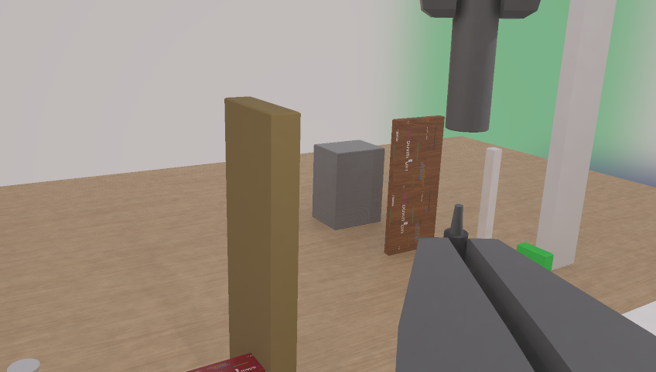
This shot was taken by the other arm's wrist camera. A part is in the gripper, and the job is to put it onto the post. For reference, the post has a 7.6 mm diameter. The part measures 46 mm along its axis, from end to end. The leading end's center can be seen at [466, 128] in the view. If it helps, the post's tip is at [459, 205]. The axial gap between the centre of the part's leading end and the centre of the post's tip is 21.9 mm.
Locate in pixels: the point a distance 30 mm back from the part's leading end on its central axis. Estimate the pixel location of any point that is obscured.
[476, 12]

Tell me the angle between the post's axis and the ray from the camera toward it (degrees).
67 deg

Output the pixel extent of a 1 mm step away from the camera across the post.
1.4

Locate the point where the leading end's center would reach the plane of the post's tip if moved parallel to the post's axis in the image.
[458, 203]

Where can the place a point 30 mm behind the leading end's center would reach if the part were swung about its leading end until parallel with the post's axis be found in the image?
[479, 13]

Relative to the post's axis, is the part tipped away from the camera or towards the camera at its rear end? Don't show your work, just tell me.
away

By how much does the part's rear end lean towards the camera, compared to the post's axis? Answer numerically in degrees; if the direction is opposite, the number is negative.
-6
